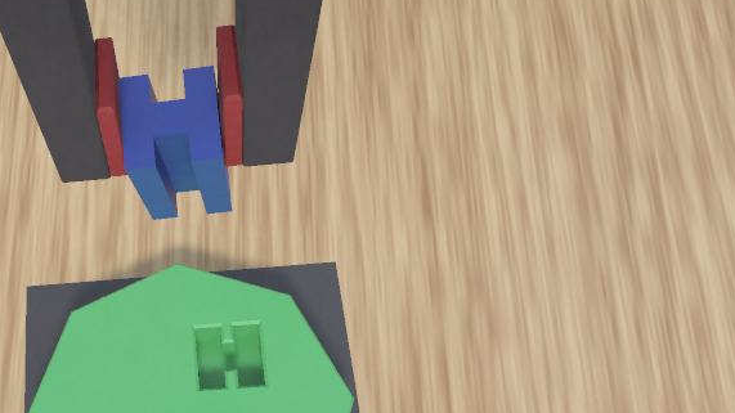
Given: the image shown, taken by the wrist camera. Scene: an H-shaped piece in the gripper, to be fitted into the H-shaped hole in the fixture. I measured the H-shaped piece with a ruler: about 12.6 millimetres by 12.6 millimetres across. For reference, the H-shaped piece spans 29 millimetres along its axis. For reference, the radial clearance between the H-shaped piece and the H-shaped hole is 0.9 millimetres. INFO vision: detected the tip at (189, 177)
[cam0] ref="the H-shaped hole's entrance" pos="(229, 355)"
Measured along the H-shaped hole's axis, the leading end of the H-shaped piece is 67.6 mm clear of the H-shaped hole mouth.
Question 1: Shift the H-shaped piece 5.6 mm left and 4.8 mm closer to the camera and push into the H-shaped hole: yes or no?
No. That move goes the wrong way. Swing the H-shaped piece's tail end 3.1° right and 15.9° farther from the camera, pivoting on its tip. Move the H-shaped piece 5.6 mm right and 4.8 mm closer to the camera. Then guide it straight in.
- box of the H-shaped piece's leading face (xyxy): [147, 136, 231, 219]
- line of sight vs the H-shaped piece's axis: 16.5°
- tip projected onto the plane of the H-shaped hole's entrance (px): (203, 335)
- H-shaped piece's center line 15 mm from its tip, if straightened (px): (184, 122)
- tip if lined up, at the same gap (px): (226, 201)
